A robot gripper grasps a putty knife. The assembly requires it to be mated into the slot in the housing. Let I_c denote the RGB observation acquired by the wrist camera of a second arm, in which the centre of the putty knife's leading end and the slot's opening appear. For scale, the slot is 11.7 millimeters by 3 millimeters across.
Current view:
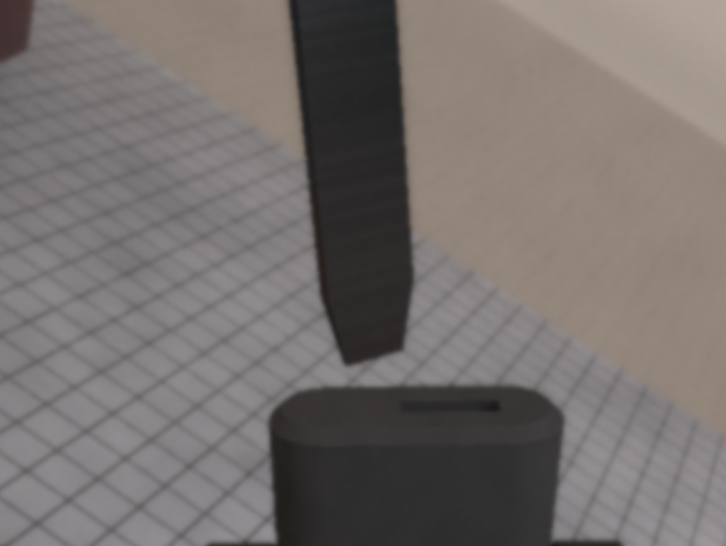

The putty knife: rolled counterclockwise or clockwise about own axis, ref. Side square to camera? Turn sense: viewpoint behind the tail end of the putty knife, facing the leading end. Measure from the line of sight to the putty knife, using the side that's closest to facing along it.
Counterclockwise
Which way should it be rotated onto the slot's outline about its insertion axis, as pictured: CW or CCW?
CW
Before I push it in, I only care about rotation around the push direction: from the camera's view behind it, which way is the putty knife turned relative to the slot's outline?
Counterclockwise
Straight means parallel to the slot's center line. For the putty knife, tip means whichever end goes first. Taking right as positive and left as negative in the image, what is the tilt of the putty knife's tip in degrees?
5°
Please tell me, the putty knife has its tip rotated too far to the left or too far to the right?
Too far to the right.
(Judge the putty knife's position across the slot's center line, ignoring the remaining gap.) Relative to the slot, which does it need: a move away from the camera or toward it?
away
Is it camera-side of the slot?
Yes.
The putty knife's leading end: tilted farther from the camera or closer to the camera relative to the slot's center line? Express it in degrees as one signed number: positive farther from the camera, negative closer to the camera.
-3
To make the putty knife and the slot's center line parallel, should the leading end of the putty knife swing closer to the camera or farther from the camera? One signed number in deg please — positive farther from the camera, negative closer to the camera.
+3
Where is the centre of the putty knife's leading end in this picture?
[373, 357]
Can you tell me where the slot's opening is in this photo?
[449, 406]
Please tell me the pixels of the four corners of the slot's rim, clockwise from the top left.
[400, 401], [498, 400], [500, 411], [400, 412]
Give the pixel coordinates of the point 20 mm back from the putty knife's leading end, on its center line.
[357, 173]
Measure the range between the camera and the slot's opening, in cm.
13.1 cm
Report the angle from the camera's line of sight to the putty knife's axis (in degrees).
70
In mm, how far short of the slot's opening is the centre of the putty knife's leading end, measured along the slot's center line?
8 mm
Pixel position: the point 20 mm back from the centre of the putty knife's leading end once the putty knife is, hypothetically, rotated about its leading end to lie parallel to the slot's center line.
[373, 174]
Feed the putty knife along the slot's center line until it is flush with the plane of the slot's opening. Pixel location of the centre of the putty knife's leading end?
[373, 418]
